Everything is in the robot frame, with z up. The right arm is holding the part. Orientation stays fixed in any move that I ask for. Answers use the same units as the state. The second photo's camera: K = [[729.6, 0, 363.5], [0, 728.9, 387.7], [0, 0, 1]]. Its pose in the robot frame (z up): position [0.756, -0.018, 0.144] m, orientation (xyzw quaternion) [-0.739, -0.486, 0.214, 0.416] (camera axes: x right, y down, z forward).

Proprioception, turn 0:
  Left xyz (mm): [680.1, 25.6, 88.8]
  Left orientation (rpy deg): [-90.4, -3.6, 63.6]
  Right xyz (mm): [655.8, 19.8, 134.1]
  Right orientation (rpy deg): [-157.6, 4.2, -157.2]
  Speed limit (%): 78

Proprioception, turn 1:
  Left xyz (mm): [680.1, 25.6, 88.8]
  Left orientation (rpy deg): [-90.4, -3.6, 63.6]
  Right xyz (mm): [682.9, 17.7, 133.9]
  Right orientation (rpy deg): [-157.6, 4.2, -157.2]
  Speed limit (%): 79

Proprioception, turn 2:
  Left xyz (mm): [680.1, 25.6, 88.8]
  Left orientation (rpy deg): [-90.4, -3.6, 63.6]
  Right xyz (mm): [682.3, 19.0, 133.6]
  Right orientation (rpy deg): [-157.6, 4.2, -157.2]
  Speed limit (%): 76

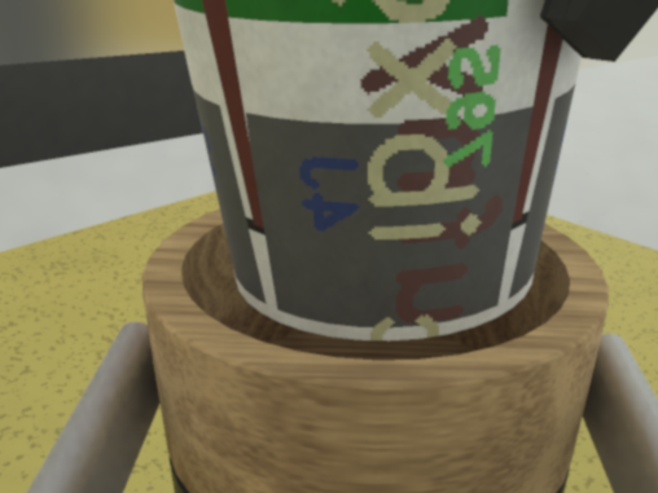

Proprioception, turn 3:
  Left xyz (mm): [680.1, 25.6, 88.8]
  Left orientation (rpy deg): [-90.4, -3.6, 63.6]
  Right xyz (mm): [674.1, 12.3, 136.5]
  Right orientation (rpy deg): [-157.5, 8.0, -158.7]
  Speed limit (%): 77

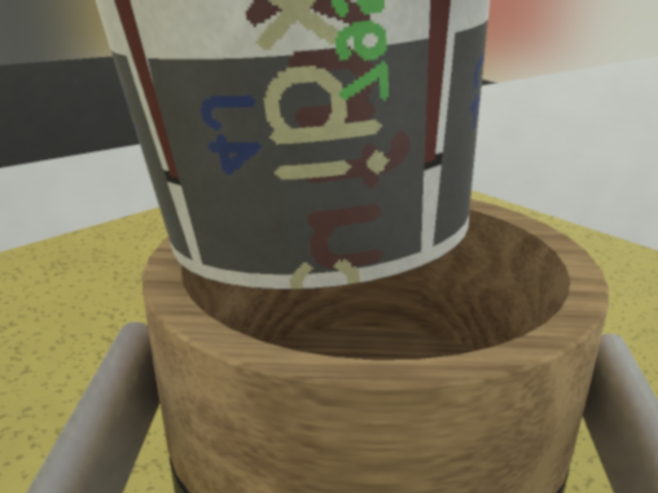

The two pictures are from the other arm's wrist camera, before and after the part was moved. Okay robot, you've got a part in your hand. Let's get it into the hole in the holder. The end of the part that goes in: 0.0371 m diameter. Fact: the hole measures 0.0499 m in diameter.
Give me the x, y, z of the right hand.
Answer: [674.1, 12.3, 136.5]
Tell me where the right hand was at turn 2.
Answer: [682.3, 19.0, 133.6]
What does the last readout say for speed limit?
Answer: 77%
